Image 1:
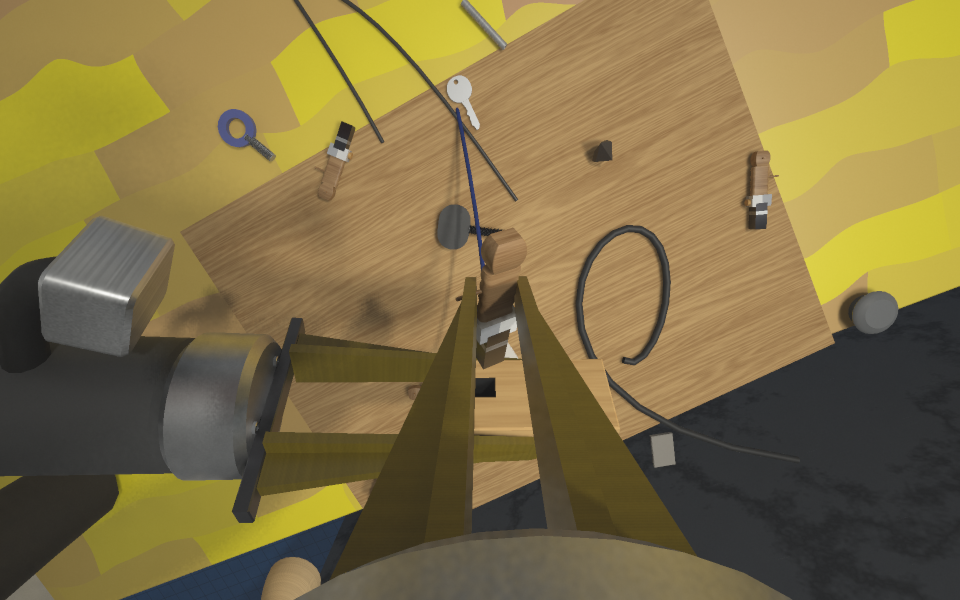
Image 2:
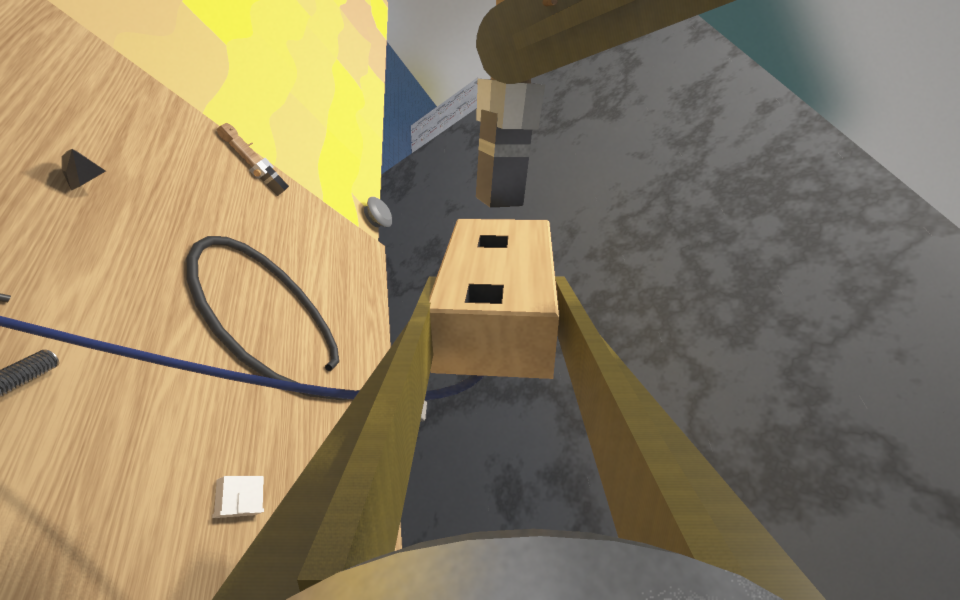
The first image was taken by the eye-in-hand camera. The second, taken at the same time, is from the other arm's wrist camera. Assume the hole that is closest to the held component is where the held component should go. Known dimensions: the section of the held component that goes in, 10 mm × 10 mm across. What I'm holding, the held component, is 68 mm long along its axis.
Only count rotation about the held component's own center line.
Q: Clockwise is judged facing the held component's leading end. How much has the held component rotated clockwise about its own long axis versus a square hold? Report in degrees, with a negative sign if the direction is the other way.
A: 27.8

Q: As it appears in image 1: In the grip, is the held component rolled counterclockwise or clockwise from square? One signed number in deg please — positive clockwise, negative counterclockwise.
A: -27.8

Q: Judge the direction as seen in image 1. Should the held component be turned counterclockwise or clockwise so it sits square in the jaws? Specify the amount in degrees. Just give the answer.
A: clockwise, 27.8°
